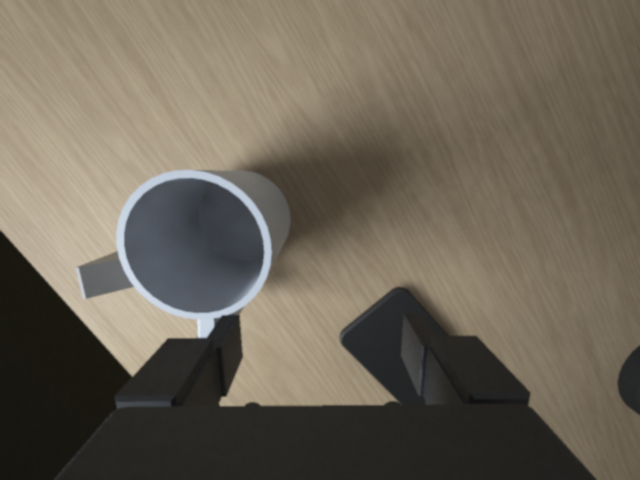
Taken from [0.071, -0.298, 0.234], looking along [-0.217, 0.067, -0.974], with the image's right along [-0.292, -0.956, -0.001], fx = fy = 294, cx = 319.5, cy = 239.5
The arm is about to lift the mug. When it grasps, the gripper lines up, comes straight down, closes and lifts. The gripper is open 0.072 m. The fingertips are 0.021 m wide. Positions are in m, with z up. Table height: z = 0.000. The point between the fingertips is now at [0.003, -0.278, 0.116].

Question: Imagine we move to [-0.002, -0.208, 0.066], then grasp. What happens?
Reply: It's held firmly, and lifts cleanly.

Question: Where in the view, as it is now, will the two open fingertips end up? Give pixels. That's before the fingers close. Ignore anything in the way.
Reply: [159, 329] and [273, 328]

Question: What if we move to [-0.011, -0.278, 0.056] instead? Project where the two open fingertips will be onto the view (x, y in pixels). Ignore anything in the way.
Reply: [272, 304] and [382, 303]

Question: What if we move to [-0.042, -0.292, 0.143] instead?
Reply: [298, 465] and [484, 464]

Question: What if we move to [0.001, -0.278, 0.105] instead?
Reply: [248, 325] and [396, 324]

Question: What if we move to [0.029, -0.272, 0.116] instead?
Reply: [206, 288] and [374, 286]
